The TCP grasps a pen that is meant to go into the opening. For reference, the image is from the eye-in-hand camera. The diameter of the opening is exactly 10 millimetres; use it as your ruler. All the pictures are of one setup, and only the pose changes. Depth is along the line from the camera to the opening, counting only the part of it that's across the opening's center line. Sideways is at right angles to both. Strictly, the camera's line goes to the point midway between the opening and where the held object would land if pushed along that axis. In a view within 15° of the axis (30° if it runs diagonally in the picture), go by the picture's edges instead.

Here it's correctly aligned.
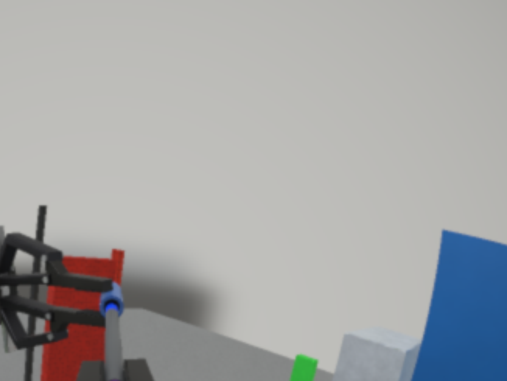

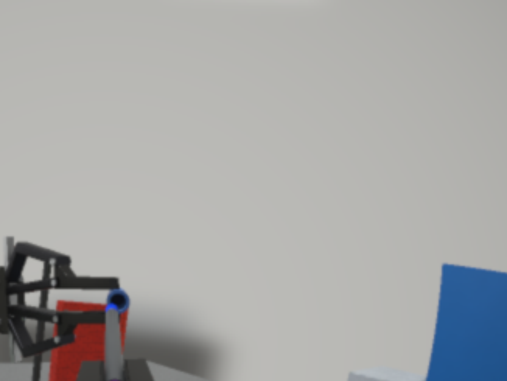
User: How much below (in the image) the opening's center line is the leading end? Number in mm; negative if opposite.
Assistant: 3.6
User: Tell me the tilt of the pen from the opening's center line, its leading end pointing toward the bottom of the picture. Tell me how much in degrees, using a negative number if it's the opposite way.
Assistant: -8
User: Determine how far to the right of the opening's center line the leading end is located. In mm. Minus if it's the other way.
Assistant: -3.8
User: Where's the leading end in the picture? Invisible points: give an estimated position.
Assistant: [111, 309]
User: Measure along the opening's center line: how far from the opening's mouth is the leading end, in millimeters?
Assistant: Unclear when looking along the axis: about 0 to 20 mm. A look from the side would settle it.

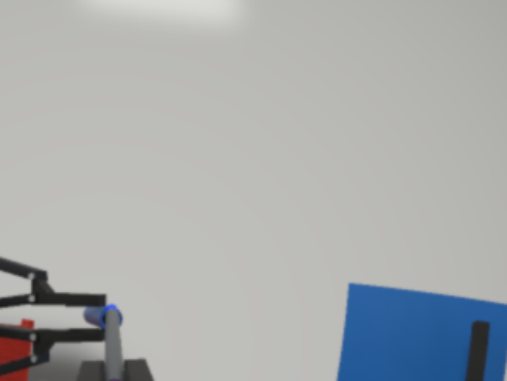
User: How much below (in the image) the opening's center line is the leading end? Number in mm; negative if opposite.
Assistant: -6.1
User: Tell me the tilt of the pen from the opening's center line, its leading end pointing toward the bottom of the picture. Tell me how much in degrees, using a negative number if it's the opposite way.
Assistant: -10
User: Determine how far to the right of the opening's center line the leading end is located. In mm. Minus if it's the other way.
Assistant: -1.1
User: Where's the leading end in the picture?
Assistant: [111, 309]
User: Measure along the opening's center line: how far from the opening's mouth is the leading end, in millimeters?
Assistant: Unclear when looking along the axis: about 0 to 15 mm. A look from the side would settle it.

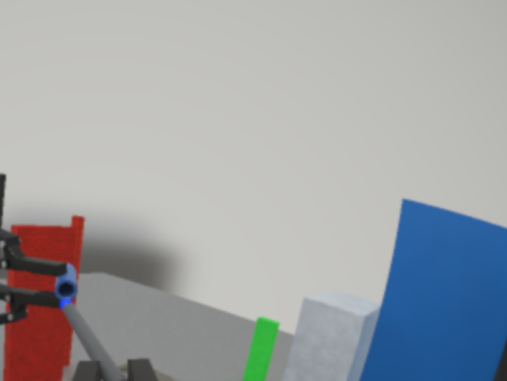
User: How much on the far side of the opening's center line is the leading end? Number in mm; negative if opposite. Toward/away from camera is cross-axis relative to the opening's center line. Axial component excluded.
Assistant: 0.4
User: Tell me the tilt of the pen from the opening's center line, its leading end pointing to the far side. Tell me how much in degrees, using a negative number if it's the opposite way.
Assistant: 3
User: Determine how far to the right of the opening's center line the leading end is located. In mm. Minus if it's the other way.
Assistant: -0.2
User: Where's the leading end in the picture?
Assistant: [65, 303]
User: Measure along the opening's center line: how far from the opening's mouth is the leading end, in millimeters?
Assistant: Unclear when looking along the axis: about 9 to 37 mm. A look from the side would settle it.

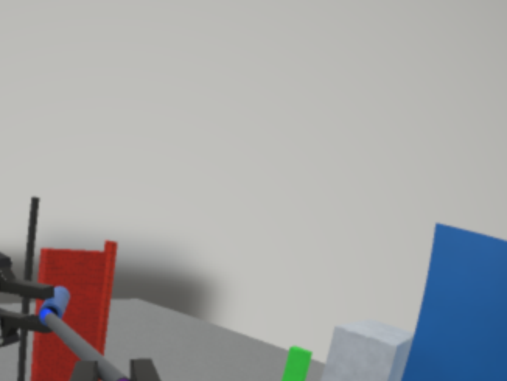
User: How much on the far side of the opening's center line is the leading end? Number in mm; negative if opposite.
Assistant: -2.9
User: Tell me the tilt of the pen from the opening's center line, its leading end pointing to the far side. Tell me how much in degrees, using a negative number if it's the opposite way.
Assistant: 12
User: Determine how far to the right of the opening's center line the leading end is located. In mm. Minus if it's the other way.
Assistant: -2.5
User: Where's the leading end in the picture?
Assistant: [45, 314]
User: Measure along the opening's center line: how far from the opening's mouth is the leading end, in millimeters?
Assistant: Unclear from this far: about 0 to 21 mm. A closer look would settle it.
